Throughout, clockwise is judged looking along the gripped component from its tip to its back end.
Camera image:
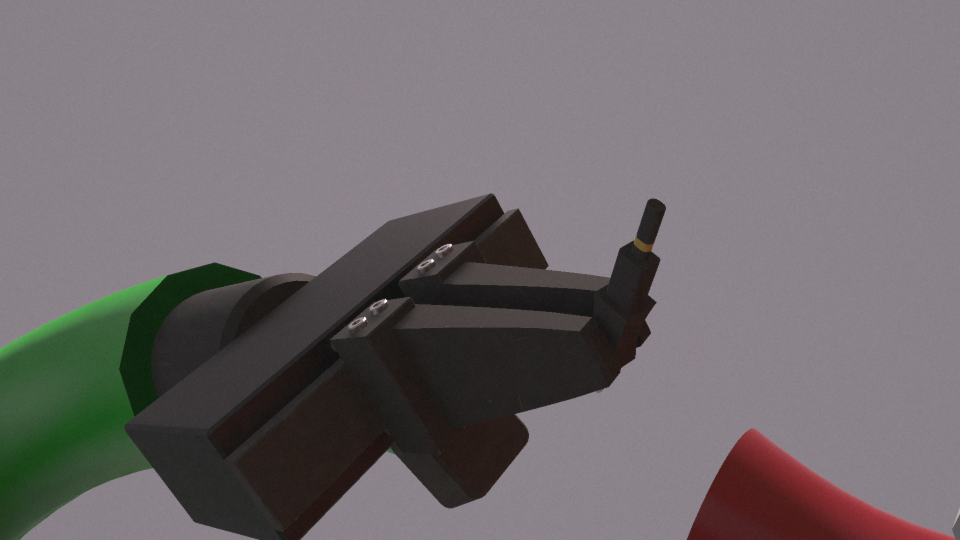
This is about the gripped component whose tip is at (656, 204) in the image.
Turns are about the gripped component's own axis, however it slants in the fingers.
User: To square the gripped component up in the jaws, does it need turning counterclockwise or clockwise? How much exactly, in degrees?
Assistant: Counterclockwise, 15 degrees
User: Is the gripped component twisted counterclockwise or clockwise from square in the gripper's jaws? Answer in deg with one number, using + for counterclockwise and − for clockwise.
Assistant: -15
